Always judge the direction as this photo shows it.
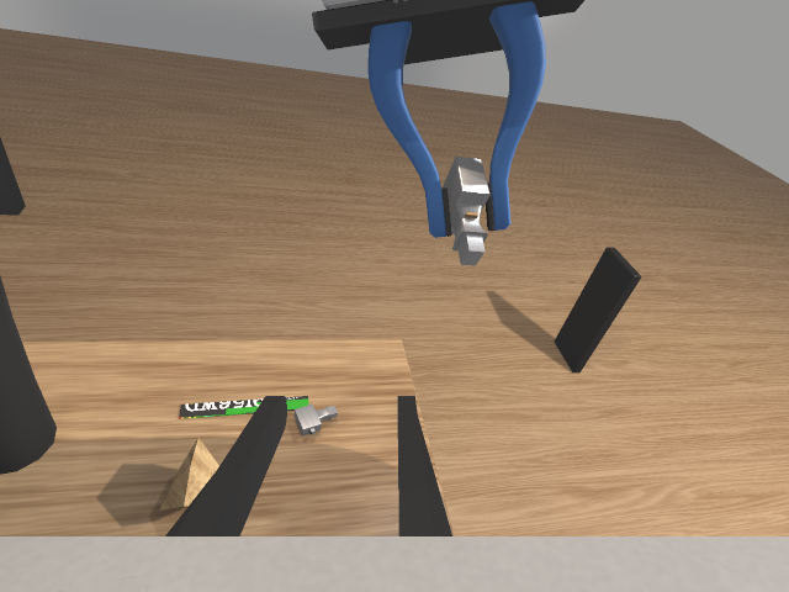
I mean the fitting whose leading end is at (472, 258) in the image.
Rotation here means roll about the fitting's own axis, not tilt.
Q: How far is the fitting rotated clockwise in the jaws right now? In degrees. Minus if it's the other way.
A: 19
